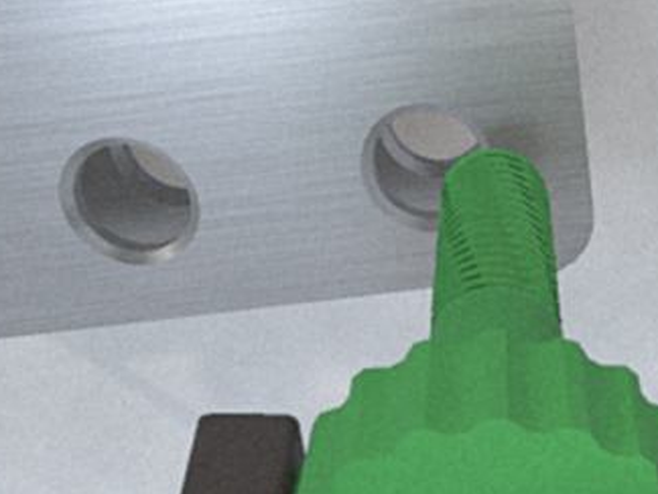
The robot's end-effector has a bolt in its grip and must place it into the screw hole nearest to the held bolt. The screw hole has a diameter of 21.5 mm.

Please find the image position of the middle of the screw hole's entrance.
(427, 169)
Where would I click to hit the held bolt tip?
(495, 196)
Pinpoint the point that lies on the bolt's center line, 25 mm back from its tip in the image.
(495, 263)
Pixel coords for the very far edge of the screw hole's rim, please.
(423, 221)
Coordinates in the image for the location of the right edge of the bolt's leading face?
(544, 202)
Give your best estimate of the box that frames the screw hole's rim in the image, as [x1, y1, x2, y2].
[371, 113, 484, 222]
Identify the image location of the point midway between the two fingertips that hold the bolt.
(499, 474)
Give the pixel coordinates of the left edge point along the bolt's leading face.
(445, 191)
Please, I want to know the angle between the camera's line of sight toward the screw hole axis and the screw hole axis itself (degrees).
19°
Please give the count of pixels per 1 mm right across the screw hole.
5.3
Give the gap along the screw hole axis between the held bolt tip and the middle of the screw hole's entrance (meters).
0.0139 m
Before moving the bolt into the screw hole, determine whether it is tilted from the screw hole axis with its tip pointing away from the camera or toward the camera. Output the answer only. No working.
Toward
